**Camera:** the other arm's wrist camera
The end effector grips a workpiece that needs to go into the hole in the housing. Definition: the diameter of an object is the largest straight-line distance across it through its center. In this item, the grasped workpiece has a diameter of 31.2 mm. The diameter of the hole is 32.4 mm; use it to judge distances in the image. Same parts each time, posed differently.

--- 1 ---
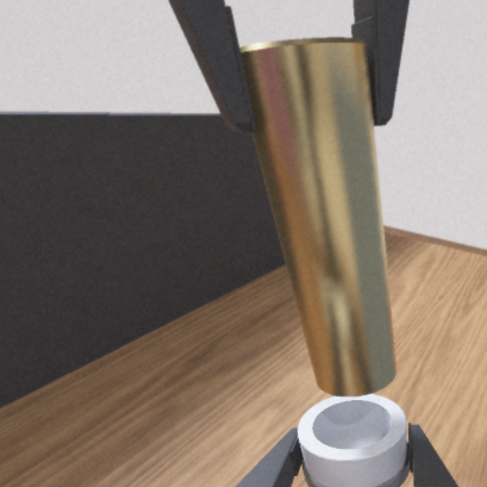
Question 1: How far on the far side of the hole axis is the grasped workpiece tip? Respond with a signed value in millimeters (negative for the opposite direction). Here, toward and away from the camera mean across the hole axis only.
4.3
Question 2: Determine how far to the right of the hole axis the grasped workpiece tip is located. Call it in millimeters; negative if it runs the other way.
4.0
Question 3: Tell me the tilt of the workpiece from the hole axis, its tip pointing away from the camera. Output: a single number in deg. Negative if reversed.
1
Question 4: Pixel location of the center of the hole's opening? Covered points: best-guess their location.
(352, 422)

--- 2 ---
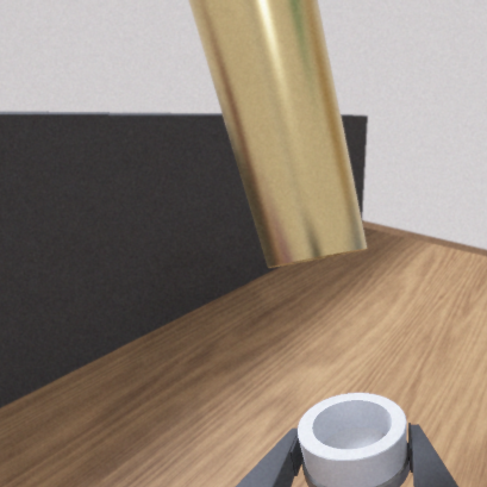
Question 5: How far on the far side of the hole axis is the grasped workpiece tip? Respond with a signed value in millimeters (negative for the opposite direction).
4.3
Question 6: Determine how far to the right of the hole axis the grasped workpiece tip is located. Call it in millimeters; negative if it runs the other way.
-3.7
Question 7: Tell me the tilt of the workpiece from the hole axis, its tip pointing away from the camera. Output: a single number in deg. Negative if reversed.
-16
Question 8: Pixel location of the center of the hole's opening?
(352, 422)

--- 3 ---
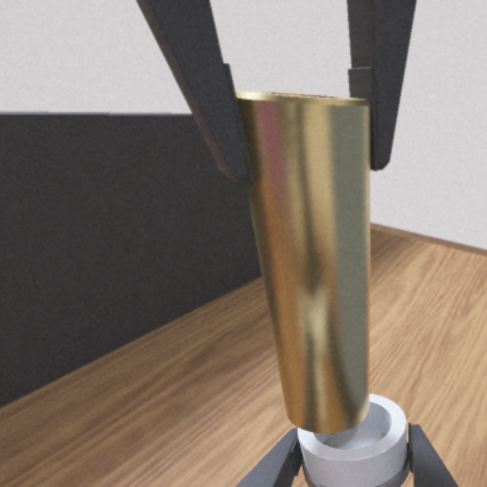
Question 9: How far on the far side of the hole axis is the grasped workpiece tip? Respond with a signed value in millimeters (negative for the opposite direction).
-2.8
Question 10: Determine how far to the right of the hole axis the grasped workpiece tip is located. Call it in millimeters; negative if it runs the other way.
-8.2
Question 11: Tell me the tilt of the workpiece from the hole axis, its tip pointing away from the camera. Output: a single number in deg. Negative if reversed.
3
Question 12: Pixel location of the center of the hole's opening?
(352, 422)

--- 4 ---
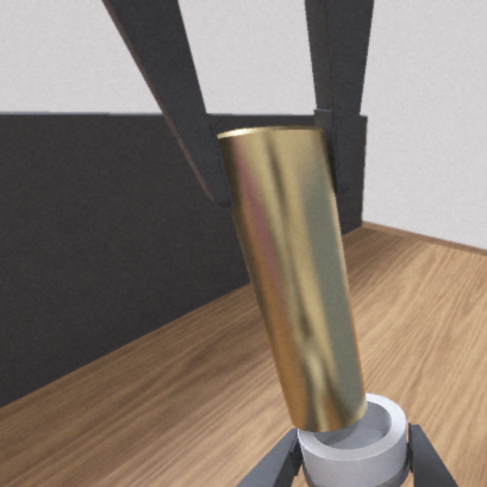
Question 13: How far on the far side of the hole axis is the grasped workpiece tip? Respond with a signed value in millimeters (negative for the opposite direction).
4.2
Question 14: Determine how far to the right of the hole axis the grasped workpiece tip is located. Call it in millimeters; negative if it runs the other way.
-8.4
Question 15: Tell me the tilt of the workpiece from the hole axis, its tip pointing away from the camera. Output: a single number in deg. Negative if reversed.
-7
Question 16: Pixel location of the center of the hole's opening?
(352, 422)

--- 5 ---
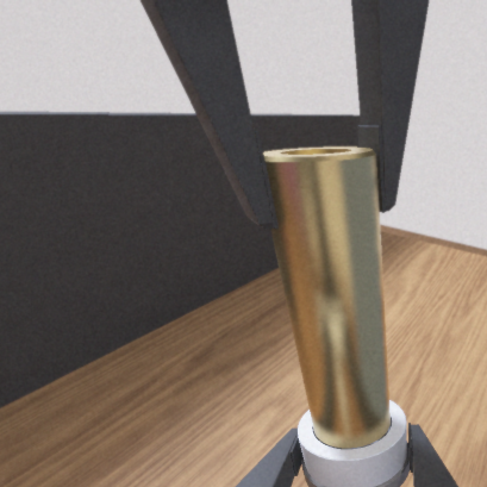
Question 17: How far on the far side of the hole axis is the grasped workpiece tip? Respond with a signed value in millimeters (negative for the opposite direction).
0.0
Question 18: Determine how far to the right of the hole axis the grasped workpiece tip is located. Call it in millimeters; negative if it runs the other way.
0.0
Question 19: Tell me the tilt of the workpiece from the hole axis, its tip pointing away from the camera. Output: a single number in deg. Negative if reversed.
0
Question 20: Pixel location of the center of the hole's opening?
(352, 422)

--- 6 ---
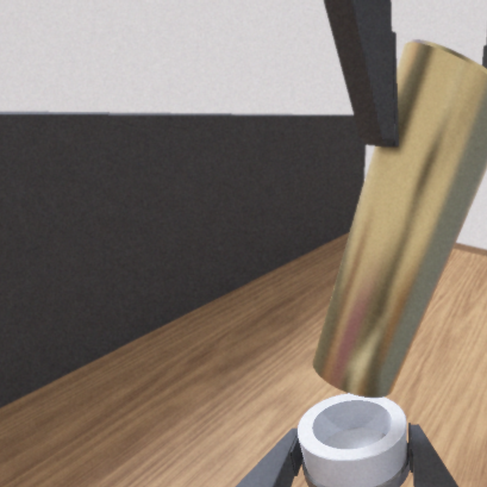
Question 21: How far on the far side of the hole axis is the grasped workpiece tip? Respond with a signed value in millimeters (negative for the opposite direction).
0.1
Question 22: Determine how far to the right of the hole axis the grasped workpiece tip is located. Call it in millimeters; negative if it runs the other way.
3.1
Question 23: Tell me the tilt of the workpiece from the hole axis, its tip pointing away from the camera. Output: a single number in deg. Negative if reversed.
-2
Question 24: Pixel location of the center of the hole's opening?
(352, 422)

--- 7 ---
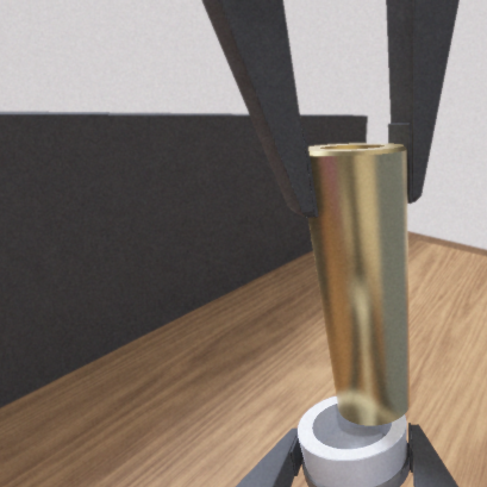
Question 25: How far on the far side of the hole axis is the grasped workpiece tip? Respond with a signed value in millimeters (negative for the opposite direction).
12.0
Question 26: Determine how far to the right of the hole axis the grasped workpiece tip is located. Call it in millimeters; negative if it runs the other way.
9.9
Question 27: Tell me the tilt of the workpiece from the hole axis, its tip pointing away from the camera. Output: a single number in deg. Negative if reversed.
0
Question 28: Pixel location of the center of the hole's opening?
(352, 422)

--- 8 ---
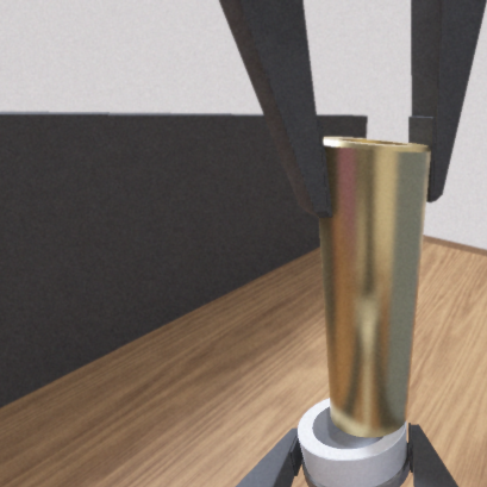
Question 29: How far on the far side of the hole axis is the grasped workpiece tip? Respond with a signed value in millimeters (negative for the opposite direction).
2.5
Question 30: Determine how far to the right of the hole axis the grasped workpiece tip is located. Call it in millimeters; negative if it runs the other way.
7.2
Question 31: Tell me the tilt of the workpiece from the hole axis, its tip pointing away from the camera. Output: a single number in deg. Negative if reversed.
0
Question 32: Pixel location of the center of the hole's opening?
(352, 422)
